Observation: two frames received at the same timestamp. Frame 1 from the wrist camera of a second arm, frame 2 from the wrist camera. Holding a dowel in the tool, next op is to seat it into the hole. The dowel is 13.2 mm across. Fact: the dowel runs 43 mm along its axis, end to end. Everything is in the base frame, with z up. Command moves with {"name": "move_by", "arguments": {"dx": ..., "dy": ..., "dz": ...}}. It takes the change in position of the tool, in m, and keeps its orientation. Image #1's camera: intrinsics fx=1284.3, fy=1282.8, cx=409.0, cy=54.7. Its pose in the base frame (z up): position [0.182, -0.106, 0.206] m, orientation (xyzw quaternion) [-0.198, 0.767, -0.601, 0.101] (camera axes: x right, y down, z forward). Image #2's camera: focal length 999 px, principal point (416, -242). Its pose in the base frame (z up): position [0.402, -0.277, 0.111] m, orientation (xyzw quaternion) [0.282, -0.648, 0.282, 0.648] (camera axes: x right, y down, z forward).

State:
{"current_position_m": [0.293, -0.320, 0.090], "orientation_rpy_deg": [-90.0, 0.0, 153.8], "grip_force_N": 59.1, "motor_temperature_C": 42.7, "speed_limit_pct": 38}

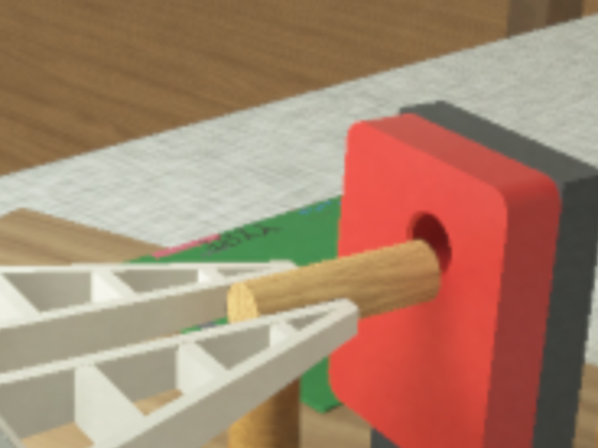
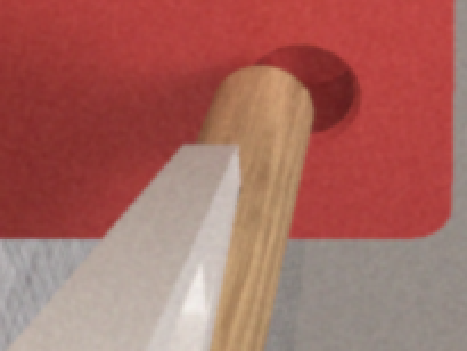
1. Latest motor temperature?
42.7 C

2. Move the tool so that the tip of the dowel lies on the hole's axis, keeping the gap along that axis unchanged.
{"name": "move_by", "arguments": {"dx": 0.001, "dy": 0.000, "dz": 0.005}}
